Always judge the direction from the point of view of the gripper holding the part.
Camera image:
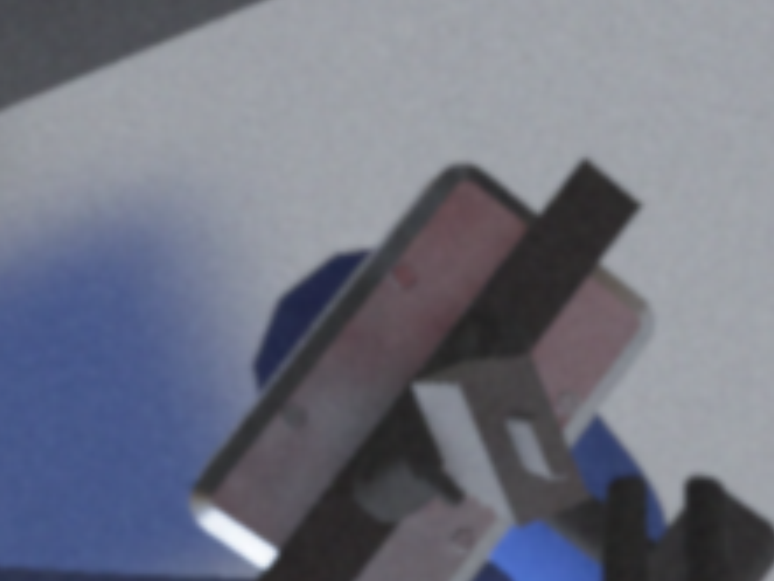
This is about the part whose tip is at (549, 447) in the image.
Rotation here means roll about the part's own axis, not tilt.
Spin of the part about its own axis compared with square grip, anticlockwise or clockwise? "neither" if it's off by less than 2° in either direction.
Anticlockwise
